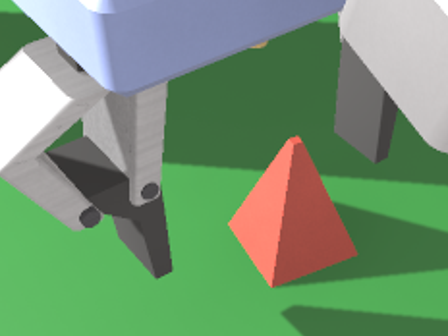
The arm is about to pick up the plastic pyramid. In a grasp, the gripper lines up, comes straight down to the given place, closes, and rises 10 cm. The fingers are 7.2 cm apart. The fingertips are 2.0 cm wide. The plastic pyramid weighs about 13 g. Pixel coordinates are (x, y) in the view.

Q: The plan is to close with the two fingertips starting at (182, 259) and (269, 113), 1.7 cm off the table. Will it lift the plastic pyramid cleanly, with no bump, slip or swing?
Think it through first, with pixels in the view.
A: Way in: clear.
The fingers overlap it by 0.3 cm from their tips.
They meet a corner or a slope.
That's too steep for friction to hold.
Answer: No.
